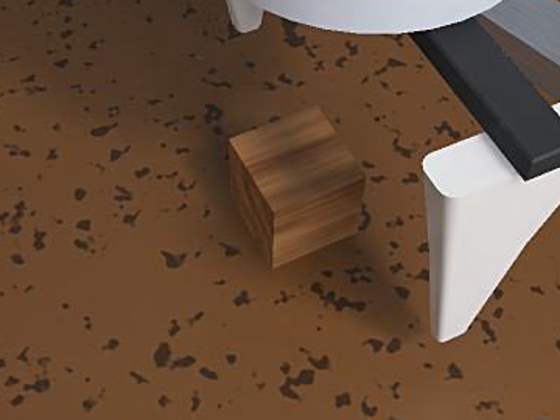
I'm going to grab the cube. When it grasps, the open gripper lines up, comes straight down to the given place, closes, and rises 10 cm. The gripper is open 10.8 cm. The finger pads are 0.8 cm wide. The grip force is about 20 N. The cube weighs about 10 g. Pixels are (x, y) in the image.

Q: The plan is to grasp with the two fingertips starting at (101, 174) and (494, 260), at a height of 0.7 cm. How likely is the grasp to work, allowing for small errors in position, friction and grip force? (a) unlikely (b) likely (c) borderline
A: c
